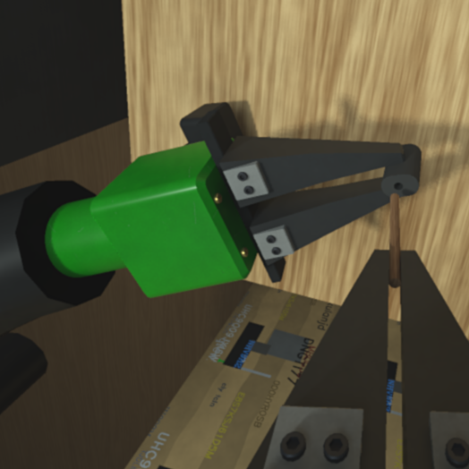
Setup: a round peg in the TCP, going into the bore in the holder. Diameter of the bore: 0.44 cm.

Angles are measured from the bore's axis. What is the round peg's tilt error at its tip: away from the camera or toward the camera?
The tip is off by 8° away from the camera.

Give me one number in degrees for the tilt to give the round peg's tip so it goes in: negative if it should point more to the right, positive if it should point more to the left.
-5°

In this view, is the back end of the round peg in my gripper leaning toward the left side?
No

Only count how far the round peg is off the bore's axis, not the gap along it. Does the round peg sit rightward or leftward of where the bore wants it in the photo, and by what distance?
Leftward, 0.9 mm

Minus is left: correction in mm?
0.9 mm
